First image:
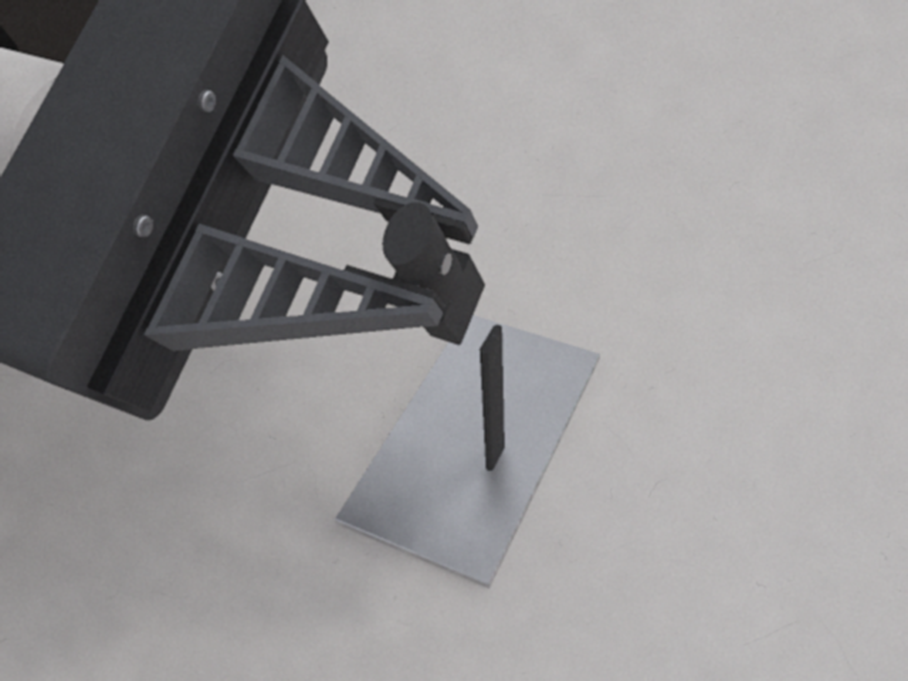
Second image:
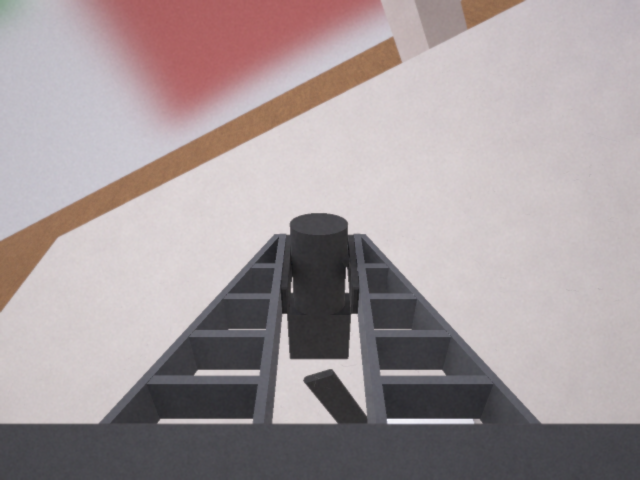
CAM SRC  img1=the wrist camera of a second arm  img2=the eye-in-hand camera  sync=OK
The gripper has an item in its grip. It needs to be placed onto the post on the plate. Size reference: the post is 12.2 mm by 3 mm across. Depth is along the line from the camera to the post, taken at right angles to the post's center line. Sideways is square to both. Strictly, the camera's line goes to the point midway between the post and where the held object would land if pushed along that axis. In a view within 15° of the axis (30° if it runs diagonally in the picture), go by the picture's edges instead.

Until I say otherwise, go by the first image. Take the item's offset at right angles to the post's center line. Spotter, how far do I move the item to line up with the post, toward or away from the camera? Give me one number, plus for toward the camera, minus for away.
-6.2 mm
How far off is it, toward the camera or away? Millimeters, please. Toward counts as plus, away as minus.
+6.2 mm
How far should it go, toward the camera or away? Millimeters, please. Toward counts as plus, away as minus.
-6.2 mm
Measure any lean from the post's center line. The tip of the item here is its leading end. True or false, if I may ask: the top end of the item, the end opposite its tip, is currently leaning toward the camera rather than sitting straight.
True
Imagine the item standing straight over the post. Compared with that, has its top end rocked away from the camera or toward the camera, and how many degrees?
Toward the camera, 23 degrees.
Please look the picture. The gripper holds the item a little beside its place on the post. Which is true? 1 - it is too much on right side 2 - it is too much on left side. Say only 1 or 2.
2
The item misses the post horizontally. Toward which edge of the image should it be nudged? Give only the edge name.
right
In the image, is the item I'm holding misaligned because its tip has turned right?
Yes
